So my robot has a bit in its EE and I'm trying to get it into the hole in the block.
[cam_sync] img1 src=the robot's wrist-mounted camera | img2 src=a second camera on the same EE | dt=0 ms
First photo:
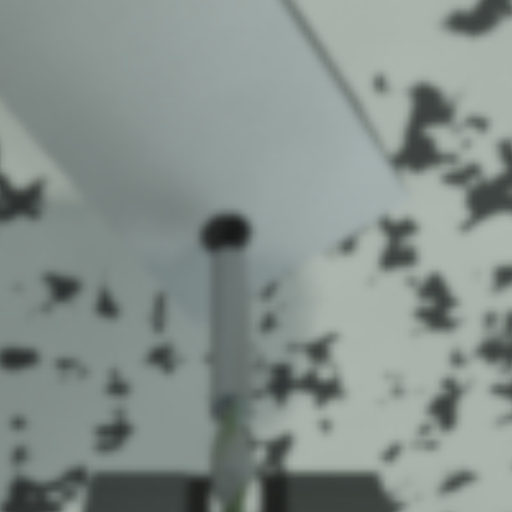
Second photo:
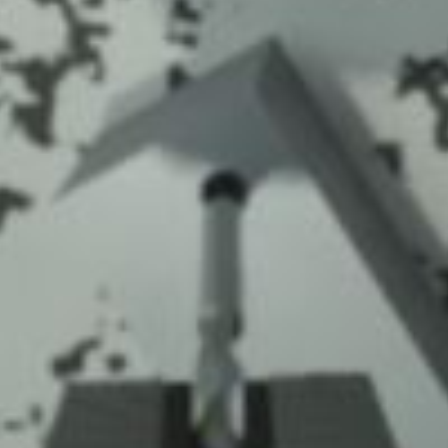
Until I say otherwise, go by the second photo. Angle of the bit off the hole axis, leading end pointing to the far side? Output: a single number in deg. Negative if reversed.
4

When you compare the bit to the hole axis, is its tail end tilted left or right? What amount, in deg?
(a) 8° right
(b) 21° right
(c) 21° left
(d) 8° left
a

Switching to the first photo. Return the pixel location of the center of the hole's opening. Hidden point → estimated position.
[226, 234]

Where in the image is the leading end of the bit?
[229, 261]

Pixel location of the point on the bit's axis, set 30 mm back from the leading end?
[232, 435]

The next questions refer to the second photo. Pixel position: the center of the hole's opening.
[224, 194]

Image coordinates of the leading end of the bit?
[221, 214]

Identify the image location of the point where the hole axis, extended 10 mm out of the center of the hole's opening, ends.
[212, 230]

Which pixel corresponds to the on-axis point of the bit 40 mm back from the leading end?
[220, 408]

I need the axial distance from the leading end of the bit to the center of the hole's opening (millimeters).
5.9 mm

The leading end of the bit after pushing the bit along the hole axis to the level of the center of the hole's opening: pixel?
[228, 194]

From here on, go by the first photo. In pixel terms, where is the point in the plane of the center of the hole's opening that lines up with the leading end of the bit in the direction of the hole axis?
[221, 235]
